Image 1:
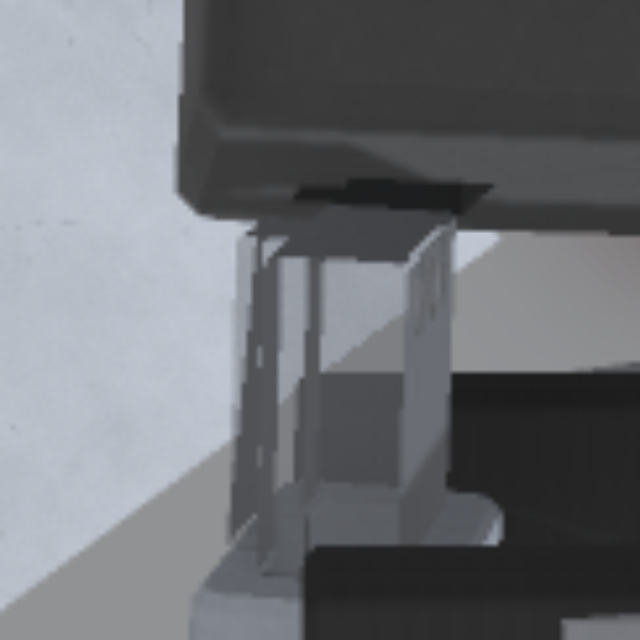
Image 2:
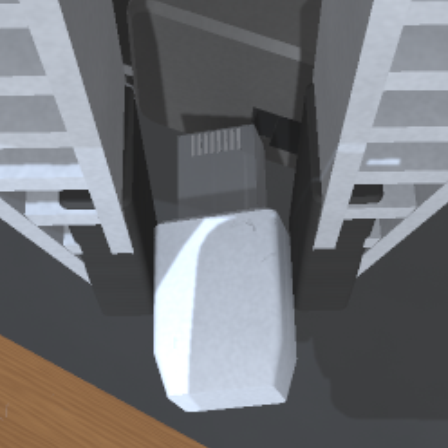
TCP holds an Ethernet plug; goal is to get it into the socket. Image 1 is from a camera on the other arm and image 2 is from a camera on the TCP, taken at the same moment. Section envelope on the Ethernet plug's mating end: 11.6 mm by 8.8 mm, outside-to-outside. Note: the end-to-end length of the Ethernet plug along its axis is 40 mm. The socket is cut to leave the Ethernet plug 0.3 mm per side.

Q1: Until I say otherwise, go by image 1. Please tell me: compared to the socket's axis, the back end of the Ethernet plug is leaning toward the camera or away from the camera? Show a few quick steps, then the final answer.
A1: If it were straight, the Ethernet plug would be seen about 83° from end-on
It's seen about 103° from end-on
Its back end leans 103 - 83 = 20° away from the camera, so its tip points toward the camera
=> away
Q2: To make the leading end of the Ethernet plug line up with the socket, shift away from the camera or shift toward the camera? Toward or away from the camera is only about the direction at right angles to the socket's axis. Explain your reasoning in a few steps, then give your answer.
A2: Image 1: tip at (364, 232), socket at (408, 197)
Image 2: tip at (221, 140), socket at (290, 132)
Let g be the gap along the axis, d the offset away from image 1's camera, and s the offset to the right in image 1
s ≈ -2.1 mm
In image 1 it looks 1.7 mm out along the axis: 0.99 g + 0.14 d = 1.7
In image 2 it looks -9.4 mm across the axis (right is positive): 0.98 d - 0.17 s = -9.4
Solving: g = 3.1 mm, d = -10.0 mm
=> away
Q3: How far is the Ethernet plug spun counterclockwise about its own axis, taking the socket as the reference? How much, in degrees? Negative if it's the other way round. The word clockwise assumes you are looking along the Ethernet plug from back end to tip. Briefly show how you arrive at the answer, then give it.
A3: Across its tip, its midline runs from (273, 226) to (455, 239)
Matched to the socket, that would run from (270, 233) to (456, 232)
So it's rolled about 18° counterclockwise
=> 18
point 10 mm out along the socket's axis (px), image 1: (403, 395)
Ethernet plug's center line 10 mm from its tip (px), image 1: (357, 438)
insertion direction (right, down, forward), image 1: [0.01, -0.97, 0.24]
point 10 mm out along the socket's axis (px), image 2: (269, 189)
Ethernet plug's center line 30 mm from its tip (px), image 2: (226, 328)
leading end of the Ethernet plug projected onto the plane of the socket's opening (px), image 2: (228, 123)
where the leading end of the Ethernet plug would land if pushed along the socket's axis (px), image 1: (366, 167)
